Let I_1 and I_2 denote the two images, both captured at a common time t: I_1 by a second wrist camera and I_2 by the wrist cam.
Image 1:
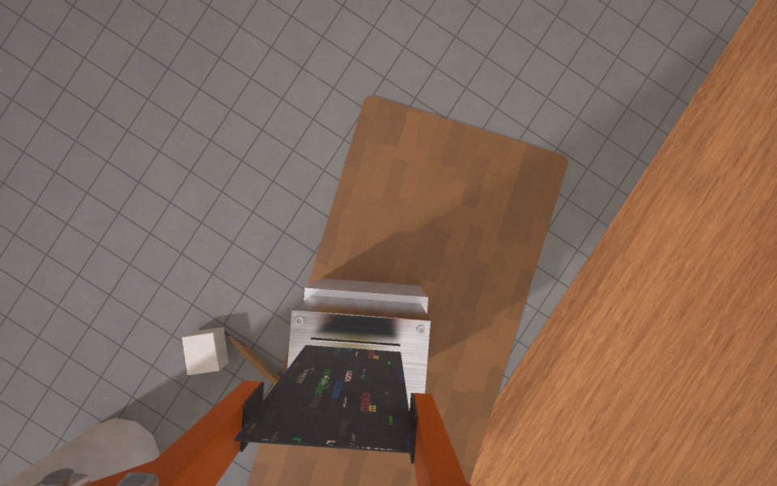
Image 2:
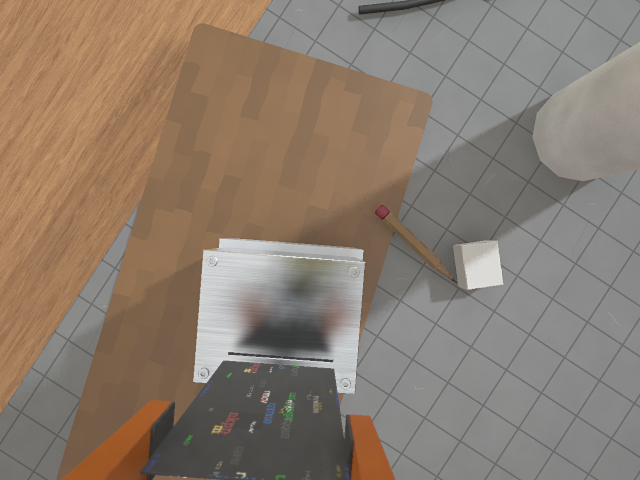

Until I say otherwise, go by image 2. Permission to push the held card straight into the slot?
Yes. It's lined up and straight, so guide it straight in.
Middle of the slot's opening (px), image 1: (355, 342)
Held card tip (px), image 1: (353, 348)
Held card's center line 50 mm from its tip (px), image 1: (341, 390)
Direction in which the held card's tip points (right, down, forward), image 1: [-0.01, -0.01, 1.00]
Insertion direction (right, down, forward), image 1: [-0.01, -0.01, 1.00]
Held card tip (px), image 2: (278, 365)
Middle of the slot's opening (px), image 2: (281, 357)
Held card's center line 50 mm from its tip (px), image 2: (264, 413)
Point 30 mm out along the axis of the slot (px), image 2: (274, 379)
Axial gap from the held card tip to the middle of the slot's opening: 11.8 mm
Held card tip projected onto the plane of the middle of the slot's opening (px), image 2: (281, 357)
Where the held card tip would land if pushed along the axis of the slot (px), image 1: (355, 342)
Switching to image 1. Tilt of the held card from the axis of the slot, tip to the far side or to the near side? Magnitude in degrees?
0 deg
